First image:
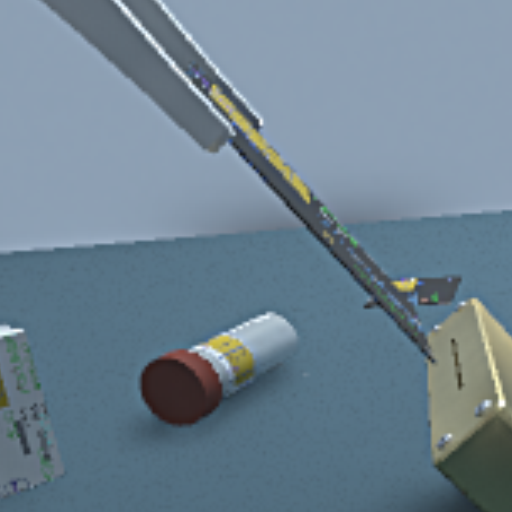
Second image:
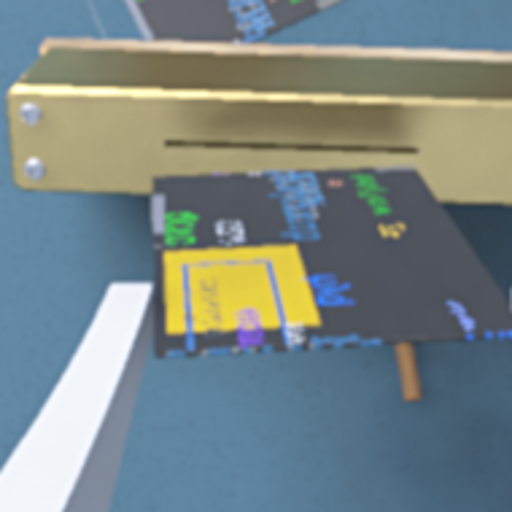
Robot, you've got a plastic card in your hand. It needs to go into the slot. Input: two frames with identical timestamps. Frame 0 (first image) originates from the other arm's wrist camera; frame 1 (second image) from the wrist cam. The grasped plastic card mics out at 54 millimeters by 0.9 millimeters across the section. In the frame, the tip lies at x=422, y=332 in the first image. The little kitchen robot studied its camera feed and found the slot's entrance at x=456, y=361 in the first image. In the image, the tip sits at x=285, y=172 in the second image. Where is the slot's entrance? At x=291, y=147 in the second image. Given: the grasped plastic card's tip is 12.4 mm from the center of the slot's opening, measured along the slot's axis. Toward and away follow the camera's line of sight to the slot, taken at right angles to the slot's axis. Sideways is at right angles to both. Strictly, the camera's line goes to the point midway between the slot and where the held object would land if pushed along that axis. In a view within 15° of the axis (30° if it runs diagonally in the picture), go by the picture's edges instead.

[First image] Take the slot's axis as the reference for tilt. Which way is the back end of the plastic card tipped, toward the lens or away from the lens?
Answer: Toward the lens
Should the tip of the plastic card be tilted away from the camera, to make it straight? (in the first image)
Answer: No
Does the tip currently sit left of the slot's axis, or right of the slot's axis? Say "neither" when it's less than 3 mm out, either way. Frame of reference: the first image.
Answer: neither
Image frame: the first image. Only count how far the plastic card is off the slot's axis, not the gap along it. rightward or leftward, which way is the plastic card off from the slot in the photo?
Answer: leftward
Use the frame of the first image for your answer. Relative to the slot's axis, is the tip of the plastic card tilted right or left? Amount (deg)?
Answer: Left, 1°
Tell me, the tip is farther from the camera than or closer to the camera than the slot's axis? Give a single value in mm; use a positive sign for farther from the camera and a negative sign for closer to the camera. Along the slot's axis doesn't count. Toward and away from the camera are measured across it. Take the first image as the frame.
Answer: 1
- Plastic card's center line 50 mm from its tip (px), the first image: x=295, y=192
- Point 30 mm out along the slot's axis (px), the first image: x=382, y=283
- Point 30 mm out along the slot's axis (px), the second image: x=286, y=194
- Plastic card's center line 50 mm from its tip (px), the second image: x=314, y=257
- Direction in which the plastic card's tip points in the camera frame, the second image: [-0.13, -0.38, 0.92]
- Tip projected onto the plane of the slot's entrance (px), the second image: x=287, y=153
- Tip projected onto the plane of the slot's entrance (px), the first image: x=452, y=364
